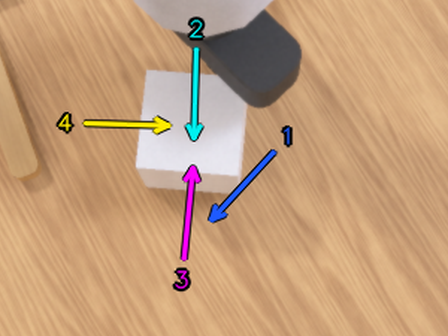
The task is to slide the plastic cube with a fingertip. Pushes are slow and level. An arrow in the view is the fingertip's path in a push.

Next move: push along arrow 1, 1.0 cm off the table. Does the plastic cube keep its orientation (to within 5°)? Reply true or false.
false
